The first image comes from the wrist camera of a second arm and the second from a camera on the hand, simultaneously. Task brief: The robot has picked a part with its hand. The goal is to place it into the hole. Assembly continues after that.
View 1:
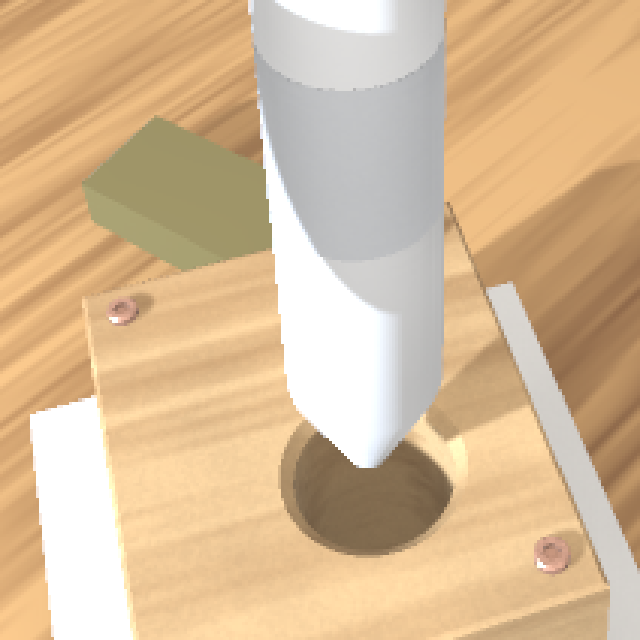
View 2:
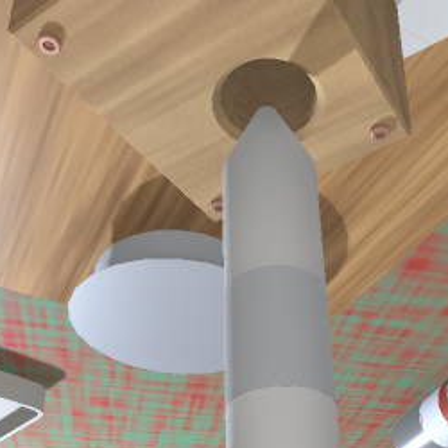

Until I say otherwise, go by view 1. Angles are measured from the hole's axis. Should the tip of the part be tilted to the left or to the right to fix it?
The tip should be tilted to the right.
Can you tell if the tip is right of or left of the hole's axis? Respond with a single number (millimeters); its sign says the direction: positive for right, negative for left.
-0.4
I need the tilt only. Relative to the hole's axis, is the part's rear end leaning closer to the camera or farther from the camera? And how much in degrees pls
farther, 1.3°
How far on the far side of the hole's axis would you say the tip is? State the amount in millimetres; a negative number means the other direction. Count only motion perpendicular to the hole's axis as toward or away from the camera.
0.5
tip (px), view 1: [368, 452]
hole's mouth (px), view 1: [373, 468]
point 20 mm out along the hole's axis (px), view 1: [362, 375]
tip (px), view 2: [266, 115]
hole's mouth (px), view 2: [268, 106]
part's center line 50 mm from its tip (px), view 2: [276, 309]
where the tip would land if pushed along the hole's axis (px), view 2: [266, 105]
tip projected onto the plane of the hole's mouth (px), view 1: [370, 465]
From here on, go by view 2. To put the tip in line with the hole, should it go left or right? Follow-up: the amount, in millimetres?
right, 0.5 mm
